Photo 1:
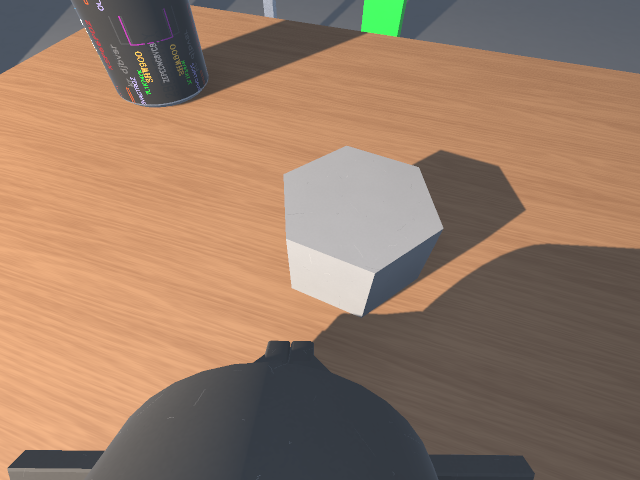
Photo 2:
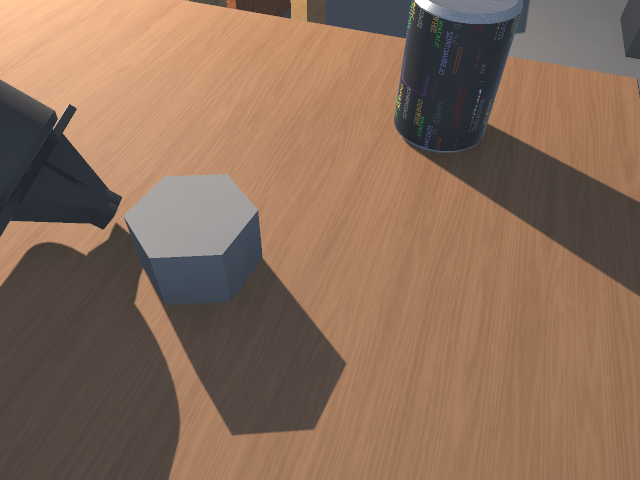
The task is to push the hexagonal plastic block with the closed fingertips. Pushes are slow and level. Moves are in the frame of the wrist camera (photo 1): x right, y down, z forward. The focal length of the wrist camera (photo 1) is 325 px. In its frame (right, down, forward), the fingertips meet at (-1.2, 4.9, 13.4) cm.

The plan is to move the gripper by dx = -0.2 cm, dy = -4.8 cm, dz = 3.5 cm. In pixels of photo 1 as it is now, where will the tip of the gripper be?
(292, 242)

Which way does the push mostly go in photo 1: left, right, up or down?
up

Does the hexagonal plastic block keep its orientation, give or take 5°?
No.
